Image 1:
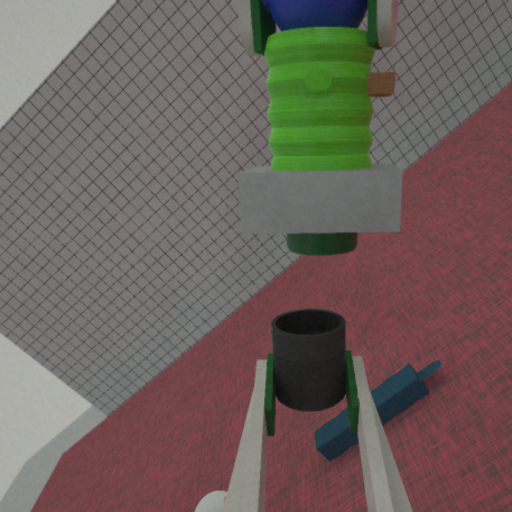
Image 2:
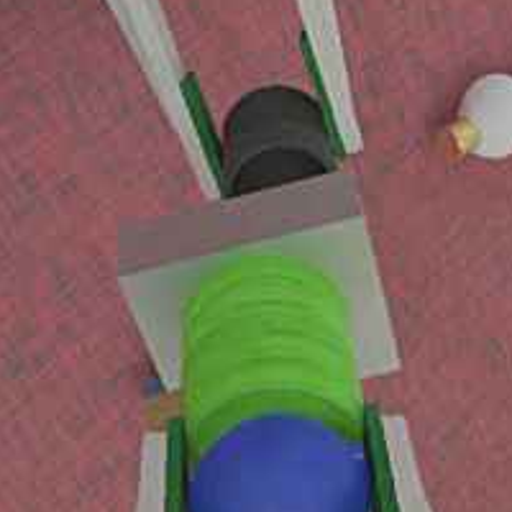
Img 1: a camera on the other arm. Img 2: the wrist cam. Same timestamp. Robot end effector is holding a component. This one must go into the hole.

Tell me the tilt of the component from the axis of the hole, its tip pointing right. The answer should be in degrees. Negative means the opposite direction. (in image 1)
0

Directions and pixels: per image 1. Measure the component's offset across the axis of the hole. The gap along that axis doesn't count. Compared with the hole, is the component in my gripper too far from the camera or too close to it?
It's too close to the camera.

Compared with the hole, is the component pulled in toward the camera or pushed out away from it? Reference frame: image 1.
Pulled in

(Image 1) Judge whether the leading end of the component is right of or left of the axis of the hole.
right

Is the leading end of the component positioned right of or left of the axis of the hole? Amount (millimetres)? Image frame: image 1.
right, 4.4 mm

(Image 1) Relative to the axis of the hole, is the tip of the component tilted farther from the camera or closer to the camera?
closer

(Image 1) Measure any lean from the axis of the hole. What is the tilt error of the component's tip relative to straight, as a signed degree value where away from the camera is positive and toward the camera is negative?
-2°
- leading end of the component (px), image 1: [322, 248]
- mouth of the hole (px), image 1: [308, 321]
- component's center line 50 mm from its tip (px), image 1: [319, 27]
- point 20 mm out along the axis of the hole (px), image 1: [305, 253]
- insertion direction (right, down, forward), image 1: [0.03, 0.92, 0.40]
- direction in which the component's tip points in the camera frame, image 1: [0.03, 0.93, 0.37]
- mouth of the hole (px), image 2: [282, 194]
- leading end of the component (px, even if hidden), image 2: [259, 251]
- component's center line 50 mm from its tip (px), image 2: [276, 464]
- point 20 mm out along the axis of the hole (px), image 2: [289, 253]
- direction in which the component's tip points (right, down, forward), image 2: [-0.06, -0.67, 0.74]
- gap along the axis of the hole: 22.0 mm
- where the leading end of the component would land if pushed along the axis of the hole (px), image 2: [253, 185]
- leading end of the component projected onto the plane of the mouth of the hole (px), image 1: [323, 325]

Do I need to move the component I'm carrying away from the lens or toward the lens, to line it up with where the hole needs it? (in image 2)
I need to move it away from the lens.

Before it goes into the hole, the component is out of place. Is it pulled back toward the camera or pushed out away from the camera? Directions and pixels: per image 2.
Pulled back
